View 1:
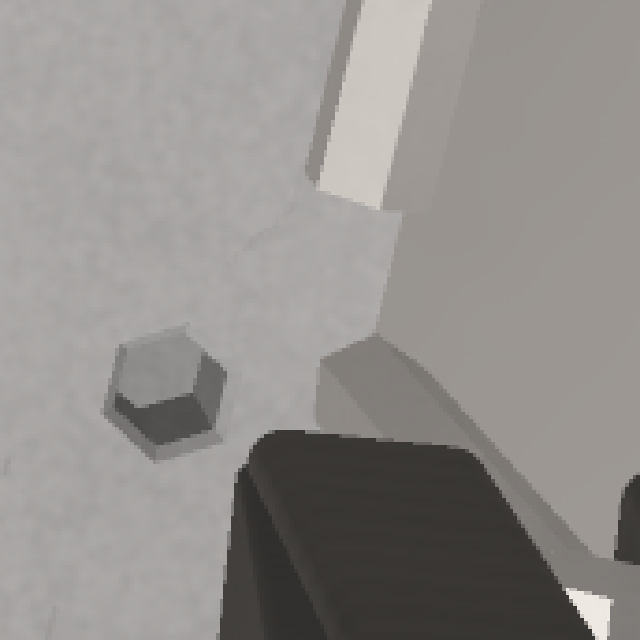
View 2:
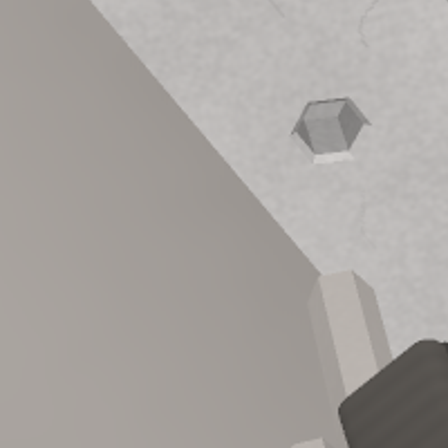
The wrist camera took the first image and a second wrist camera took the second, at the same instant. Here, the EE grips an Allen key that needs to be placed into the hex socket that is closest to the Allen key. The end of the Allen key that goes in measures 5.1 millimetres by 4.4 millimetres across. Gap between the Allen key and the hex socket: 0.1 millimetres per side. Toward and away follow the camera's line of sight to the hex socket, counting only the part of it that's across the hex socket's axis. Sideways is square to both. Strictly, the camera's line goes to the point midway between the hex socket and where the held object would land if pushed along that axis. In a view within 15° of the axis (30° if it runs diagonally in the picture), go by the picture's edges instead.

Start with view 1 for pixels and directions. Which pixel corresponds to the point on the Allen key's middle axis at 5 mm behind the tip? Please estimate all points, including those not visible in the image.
(397, 427)
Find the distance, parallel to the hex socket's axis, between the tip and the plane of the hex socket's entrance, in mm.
12.5 mm
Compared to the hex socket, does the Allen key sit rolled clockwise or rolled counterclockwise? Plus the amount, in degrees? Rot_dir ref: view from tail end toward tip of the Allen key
counterclockwise, 7°
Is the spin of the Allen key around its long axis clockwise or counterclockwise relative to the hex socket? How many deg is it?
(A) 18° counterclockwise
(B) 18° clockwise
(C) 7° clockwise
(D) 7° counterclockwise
D
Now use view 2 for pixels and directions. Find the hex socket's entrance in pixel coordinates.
(331, 131)
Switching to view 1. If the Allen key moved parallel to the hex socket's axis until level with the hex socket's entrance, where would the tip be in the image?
(309, 307)
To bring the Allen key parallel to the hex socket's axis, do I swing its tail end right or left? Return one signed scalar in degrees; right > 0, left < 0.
-2
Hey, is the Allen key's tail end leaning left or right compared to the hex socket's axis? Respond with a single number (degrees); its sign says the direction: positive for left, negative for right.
-2
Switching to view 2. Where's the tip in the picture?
(339, 294)
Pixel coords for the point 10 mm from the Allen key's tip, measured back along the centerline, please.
(359, 374)
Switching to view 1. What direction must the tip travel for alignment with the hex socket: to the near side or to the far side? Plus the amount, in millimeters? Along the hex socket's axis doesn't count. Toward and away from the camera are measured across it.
far side, 0.1 mm
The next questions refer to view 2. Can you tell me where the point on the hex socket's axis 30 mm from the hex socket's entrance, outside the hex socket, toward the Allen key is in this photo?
(401, 347)
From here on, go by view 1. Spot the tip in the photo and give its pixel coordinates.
(367, 391)
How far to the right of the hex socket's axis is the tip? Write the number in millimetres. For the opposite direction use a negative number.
+7.2
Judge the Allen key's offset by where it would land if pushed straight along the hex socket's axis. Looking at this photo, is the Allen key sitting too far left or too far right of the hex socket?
It's sitting too far right.
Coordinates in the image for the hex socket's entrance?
(172, 393)
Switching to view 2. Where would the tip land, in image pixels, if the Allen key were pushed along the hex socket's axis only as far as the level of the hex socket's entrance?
(314, 208)
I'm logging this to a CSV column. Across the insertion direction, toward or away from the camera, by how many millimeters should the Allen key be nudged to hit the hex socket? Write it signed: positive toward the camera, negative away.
6.5
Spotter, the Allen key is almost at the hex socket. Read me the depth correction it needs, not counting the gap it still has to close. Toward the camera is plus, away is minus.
+6.5 mm
